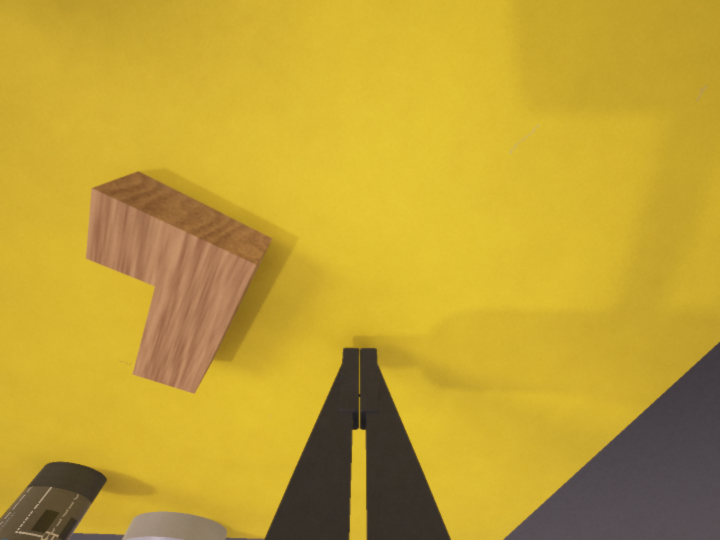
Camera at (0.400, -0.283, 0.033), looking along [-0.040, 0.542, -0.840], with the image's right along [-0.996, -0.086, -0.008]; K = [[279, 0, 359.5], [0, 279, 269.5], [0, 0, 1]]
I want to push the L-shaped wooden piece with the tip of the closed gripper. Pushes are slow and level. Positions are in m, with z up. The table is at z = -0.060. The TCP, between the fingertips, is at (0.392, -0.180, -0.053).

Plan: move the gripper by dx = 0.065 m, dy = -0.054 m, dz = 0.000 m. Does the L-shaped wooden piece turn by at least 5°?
Yes

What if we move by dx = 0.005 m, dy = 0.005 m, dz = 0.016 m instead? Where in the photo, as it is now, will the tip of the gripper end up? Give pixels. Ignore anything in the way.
(346, 396)
